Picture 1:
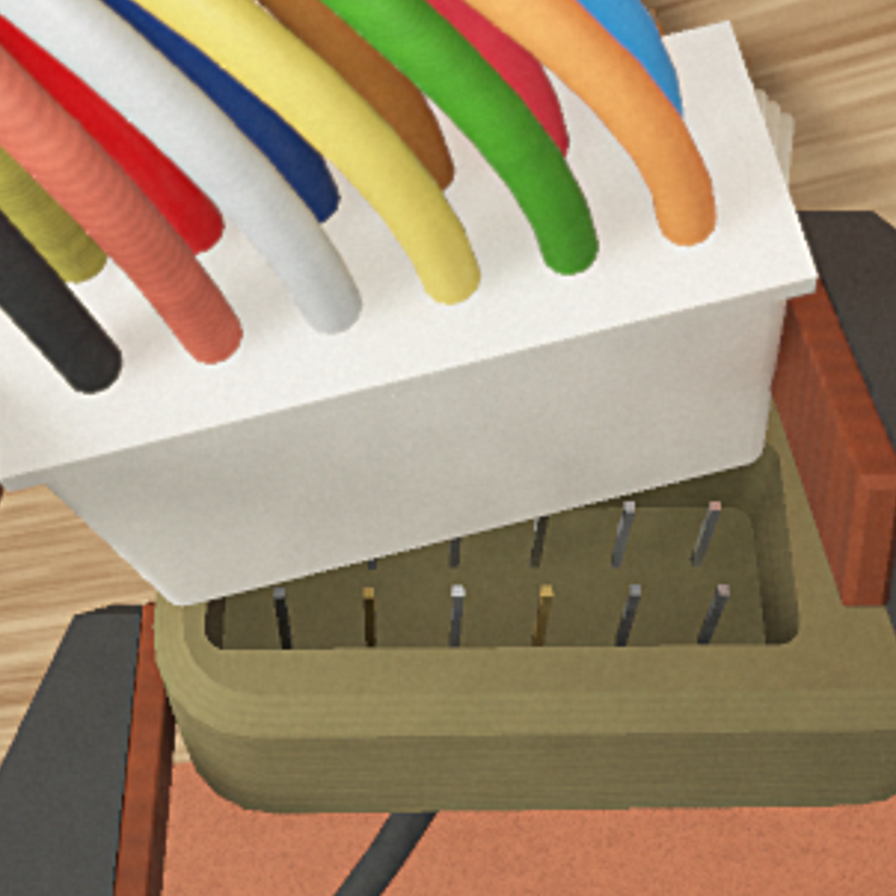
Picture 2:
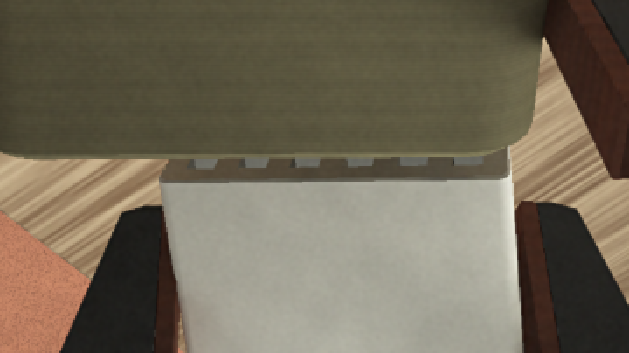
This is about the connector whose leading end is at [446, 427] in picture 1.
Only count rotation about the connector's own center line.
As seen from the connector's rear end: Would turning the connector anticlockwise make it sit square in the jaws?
No
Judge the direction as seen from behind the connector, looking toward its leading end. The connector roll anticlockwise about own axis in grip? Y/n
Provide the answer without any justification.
Yes
